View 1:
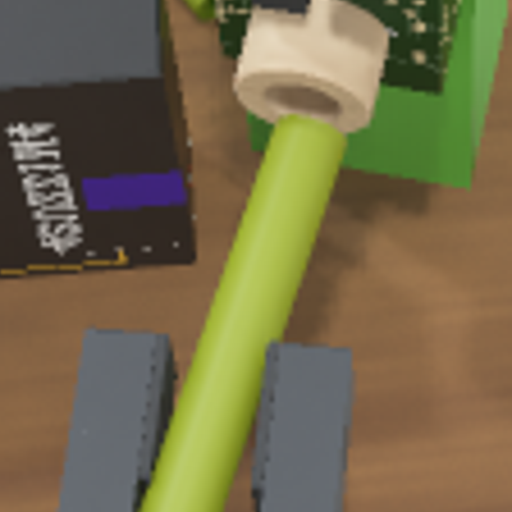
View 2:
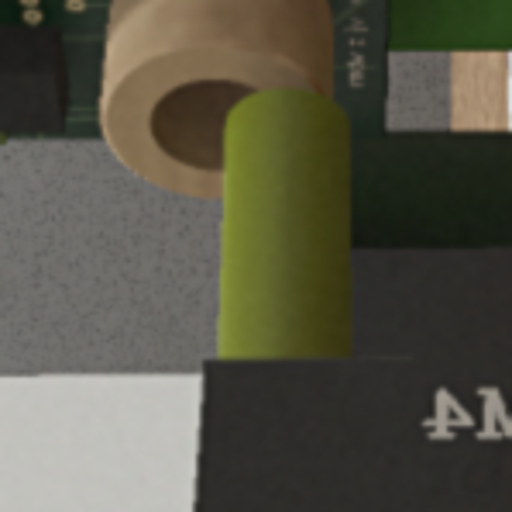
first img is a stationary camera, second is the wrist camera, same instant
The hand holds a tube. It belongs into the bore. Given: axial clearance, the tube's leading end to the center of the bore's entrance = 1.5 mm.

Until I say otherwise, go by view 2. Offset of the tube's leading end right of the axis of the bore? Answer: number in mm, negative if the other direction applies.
6

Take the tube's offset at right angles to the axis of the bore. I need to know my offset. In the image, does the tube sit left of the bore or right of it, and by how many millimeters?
Right of it, 6 mm

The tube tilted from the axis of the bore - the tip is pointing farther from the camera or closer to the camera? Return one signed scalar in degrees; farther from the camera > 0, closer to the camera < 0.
-5.0

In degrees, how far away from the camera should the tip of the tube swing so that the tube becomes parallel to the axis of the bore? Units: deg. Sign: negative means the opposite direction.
5.0

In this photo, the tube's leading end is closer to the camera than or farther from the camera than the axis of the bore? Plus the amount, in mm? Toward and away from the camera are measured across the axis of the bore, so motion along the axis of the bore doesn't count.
Closer, 2 mm

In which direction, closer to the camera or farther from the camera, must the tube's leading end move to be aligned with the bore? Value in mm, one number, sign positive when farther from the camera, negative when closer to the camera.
2

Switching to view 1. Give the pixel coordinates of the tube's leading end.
[311, 133]

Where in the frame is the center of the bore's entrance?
[302, 103]

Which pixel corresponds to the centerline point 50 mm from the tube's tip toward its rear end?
[204, 444]

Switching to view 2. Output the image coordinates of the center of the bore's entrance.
[217, 126]

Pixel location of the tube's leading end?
[288, 127]

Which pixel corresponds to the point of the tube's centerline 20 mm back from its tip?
[285, 324]

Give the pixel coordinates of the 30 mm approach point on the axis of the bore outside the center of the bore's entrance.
[204, 411]

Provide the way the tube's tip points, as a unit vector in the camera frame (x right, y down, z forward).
[0.00, -0.86, 0.51]

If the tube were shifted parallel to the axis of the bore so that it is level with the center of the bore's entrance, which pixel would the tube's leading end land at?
[288, 114]

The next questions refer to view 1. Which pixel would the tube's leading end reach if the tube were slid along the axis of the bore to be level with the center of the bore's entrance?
[313, 124]
